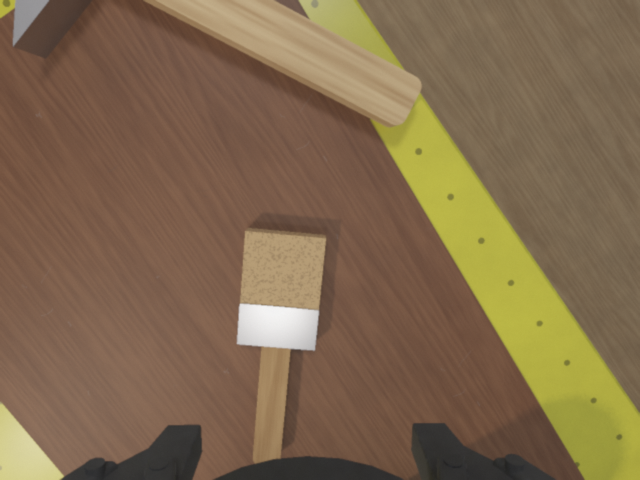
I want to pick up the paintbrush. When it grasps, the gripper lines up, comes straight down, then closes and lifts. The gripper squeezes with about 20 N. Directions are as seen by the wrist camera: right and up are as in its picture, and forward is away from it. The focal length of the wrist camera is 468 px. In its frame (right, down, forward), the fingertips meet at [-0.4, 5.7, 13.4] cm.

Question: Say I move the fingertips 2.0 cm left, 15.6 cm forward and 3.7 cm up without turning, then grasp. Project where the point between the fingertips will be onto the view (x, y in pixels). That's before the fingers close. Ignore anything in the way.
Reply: [282, 272]

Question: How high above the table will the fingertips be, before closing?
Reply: 0.5 cm

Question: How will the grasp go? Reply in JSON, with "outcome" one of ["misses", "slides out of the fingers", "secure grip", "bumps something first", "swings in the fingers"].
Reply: {"outcome": "secure grip"}

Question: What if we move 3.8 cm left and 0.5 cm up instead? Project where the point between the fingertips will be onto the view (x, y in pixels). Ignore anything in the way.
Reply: [174, 422]

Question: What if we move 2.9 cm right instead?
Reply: [410, 438]

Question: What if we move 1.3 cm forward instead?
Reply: [308, 420]

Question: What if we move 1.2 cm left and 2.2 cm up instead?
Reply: [265, 362]
